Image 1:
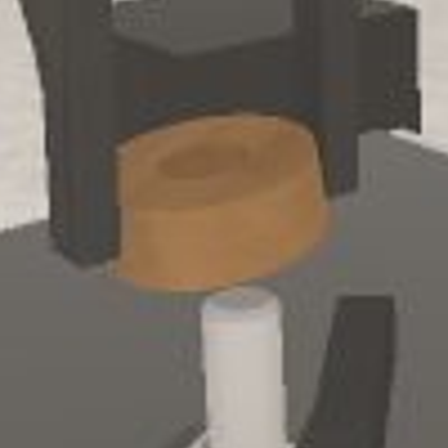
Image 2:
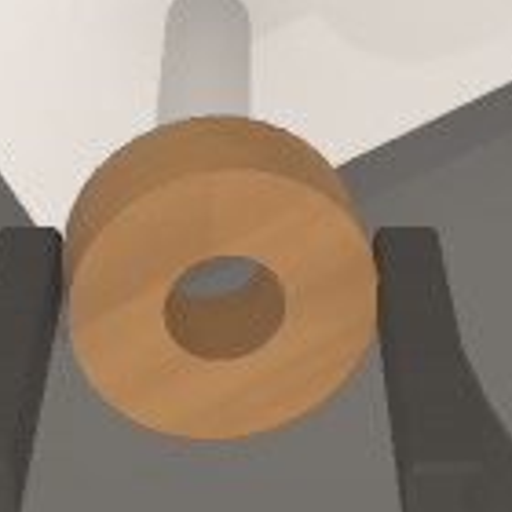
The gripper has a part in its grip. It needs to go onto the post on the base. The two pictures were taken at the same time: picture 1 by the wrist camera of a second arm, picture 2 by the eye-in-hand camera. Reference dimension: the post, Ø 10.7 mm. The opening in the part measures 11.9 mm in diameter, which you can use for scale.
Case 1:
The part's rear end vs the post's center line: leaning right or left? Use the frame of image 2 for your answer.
right

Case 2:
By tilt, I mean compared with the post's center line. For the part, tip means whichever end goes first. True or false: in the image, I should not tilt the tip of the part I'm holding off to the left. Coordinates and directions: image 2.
True

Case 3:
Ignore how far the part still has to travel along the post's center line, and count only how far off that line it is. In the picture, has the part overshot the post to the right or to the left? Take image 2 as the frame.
It has overshot to the right.

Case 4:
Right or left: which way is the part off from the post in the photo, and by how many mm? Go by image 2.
Right, 1 mm

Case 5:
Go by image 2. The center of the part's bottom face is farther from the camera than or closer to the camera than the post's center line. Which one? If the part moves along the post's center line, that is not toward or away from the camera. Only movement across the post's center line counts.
farther

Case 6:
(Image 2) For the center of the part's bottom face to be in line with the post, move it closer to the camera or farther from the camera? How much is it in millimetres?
3 mm closer

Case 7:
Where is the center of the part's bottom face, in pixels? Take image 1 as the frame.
[218, 237]

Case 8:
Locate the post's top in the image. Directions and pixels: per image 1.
[240, 298]

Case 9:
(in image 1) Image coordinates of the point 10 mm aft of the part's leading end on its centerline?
[206, 171]

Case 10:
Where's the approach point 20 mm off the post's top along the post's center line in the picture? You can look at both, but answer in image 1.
[233, 160]

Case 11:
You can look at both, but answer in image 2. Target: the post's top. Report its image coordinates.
[199, 181]

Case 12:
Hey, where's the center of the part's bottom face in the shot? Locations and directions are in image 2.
[210, 246]

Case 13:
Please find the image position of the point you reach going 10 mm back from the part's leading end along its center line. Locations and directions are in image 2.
[222, 298]

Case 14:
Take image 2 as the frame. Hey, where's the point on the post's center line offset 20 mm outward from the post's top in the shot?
[194, 284]

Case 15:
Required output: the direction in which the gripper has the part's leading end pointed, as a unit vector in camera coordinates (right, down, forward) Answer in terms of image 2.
[-0.14, -0.39, 0.91]

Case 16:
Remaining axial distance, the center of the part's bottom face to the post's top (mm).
8 mm

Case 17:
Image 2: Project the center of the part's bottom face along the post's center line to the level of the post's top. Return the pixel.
[211, 204]

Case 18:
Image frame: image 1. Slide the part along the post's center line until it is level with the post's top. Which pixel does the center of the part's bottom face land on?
[221, 295]
